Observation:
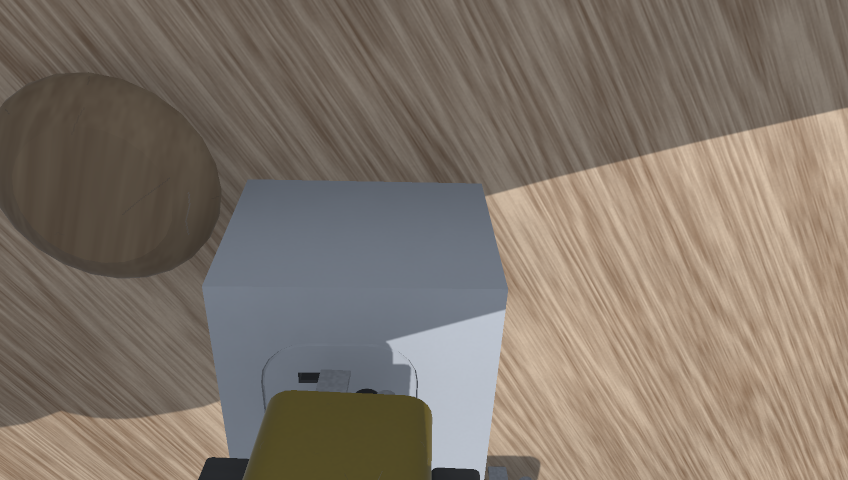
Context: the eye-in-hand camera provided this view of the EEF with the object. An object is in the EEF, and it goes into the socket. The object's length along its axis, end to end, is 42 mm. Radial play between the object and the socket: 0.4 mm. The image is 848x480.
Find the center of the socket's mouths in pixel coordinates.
[340, 398]
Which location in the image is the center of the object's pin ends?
[359, 395]
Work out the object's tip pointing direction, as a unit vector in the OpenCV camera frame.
[0.02, -0.46, 0.89]
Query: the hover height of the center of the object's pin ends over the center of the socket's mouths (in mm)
2
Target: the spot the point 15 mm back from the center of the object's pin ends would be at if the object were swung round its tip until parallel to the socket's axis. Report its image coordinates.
[356, 449]
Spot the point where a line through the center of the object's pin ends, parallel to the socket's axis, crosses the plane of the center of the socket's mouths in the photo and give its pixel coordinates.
[360, 388]
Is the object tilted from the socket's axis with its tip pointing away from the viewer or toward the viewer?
away
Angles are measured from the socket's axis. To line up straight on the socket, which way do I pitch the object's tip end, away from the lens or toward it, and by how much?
Toward the lens, 3°
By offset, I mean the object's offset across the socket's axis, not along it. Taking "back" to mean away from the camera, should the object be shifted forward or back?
back
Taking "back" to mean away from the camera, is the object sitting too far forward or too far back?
too far forward
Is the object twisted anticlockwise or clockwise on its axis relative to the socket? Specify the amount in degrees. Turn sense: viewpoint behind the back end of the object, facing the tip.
0°
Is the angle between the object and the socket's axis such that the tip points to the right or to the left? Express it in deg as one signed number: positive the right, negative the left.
4
